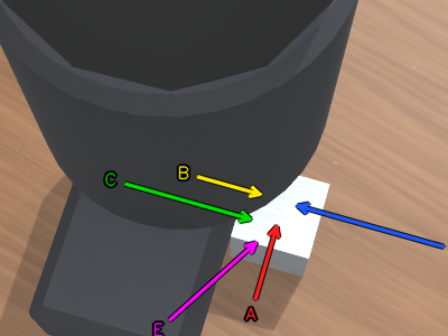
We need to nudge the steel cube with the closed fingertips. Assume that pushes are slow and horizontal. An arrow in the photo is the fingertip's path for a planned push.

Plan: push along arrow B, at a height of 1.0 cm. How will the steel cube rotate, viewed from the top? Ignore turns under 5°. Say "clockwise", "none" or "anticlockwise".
clockwise

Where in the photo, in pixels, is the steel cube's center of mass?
(278, 221)

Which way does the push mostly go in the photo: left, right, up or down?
right

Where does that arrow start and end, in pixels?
From (198, 177) to (260, 194)
